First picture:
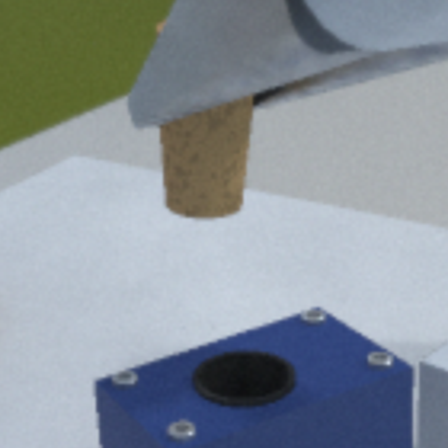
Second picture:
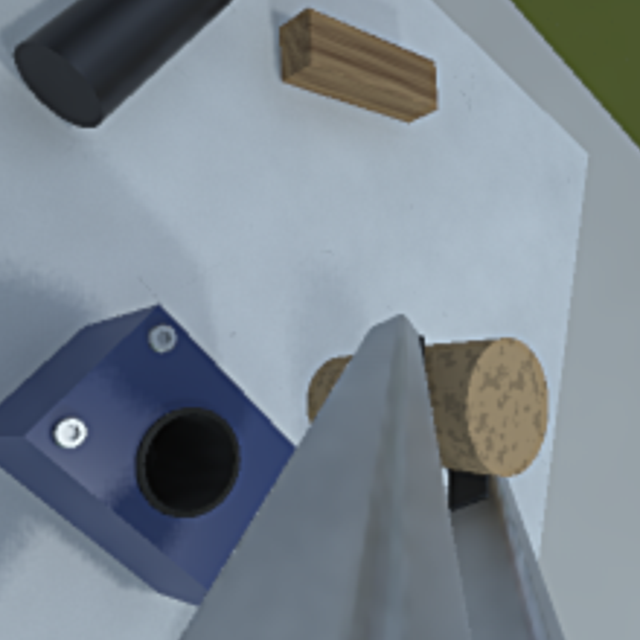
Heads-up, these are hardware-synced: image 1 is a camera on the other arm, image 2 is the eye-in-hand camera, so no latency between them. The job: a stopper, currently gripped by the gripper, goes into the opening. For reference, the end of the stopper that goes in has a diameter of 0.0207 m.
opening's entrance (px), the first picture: (244, 375)
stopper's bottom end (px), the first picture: (203, 204)
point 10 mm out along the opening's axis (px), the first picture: (242, 336)
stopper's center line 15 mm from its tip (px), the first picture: (205, 142)
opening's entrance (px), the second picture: (192, 461)
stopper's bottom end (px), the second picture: (342, 401)
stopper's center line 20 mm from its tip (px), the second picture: (415, 403)
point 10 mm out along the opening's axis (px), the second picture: (215, 462)
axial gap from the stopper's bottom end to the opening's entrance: 36.5 mm
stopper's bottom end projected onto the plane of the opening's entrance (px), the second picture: (243, 407)
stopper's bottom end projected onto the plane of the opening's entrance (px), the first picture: (211, 344)
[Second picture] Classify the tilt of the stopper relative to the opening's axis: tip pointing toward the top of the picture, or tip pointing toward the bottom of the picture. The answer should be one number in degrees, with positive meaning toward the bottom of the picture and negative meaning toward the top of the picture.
-3
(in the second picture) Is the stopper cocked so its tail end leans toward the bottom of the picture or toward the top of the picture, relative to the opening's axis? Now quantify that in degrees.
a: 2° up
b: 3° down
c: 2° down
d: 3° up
b
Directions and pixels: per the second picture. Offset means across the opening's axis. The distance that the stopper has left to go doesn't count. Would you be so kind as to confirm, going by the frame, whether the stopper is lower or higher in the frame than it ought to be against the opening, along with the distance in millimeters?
Higher, 11.9 mm
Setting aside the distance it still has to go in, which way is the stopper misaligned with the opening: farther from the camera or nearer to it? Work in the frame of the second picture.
Farther
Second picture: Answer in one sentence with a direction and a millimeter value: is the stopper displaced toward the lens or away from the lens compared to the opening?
It is displaced 12.4 mm away from the lens.
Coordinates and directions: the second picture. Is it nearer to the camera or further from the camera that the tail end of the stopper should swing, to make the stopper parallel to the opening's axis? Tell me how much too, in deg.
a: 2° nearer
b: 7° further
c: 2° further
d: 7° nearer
a
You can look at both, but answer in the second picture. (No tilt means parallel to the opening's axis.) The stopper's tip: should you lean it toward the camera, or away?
away
